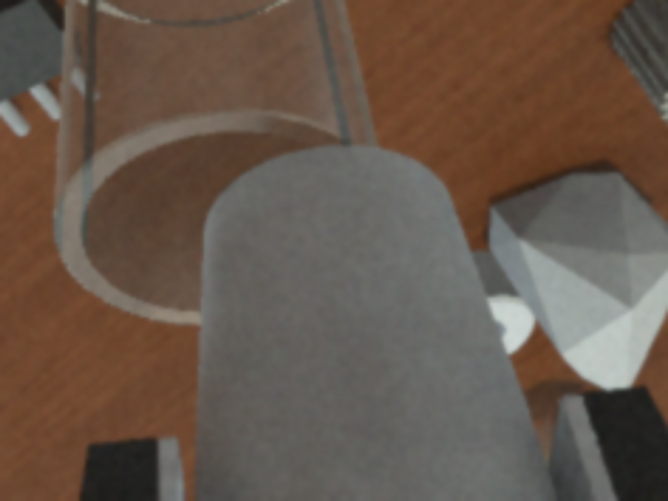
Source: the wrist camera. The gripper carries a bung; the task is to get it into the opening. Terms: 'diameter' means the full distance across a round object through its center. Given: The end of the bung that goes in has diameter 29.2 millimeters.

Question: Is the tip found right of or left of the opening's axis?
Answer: Right
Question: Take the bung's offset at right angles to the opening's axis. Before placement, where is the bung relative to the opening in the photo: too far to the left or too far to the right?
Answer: It's too far to the right.
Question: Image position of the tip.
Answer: [328, 229]
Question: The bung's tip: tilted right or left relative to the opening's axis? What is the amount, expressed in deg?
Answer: Right, 1 deg
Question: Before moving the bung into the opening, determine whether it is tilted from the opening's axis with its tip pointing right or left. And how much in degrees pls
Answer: Right, 1 deg
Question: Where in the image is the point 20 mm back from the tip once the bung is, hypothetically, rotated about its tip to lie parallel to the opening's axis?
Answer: [362, 422]
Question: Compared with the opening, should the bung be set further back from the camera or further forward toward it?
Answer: Further back
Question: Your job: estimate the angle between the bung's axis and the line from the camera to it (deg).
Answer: 54 deg
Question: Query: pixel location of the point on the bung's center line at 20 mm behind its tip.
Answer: [359, 422]
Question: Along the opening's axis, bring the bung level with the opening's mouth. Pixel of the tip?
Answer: [323, 196]
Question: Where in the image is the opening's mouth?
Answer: [223, 227]
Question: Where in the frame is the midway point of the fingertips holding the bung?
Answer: [367, 481]
